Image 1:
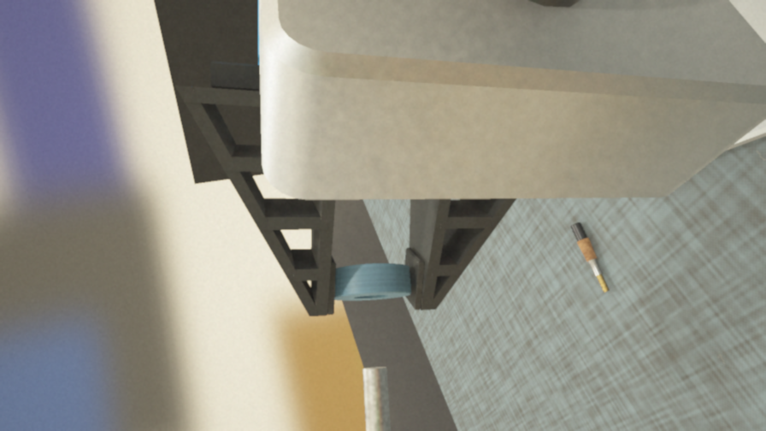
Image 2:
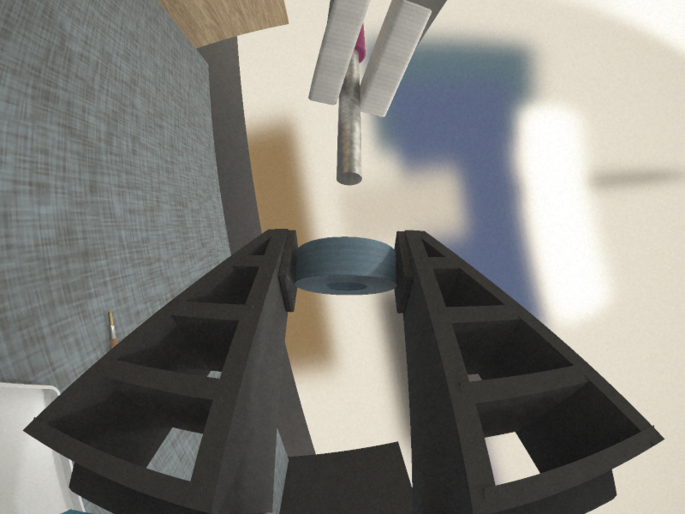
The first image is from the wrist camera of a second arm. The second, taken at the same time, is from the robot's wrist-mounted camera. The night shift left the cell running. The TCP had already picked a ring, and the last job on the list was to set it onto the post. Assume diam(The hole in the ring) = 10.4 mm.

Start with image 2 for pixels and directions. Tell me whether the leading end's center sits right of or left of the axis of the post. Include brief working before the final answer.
Leading end at (346, 253), post at (349, 179)
Gap along the axis ≈ 20.3 mm
Pushed straight on, it lands at (346, 181)
Its miss has a component of 2.3 px left
Scale that way ≈ 3.75 px/mm
Offset = 2.3 / 3.75 = 0.6 mm
=> Left
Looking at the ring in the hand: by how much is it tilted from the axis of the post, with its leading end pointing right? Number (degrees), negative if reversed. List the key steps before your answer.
Leading end at (346, 253)
10 mm back along its center line: (345, 294)
If it were straight, that would be at (345, 294)
The difference has a component of 0.2 px left
At about 4.23 px/mm, that's 0.2 / 4.23 = 0.0 mm
Its rear end leans asin(0.0 / 10) = 0° that way
=> 0
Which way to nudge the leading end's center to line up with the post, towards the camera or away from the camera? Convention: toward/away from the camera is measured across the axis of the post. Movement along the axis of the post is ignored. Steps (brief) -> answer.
Image 2: leading end at (346, 253), post at (349, 179)
Image 1: leading end at (371, 296), post at (374, 367)
Let g be the gap along the axis, d the offset away from image 2's camera, and s the offset to the right in image 2
s ≈ -0.6 mm
In image 2 it looks 18.1 mm out along the axis: 0.85 g + 0.52 d = 18.1
In image 1 it looks 20.3 mm out along the axis: 1.0 g + 0.06 d - 0.02 s = 20.3
Solving: g = 20.2 mm, d = 1.8 mm
=> Towards
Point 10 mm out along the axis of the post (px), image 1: (372, 332)
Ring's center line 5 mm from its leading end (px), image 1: (370, 280)
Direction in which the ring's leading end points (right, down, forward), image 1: [0.06, 0.97, -0.25]
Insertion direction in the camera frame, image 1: [0.07, 0.97, -0.25]
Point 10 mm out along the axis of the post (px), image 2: (349, 212)
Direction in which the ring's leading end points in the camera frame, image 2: [0.02, -0.96, 0.29]
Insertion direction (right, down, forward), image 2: [0.01, -0.96, 0.29]
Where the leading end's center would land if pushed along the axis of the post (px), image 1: (375, 367)
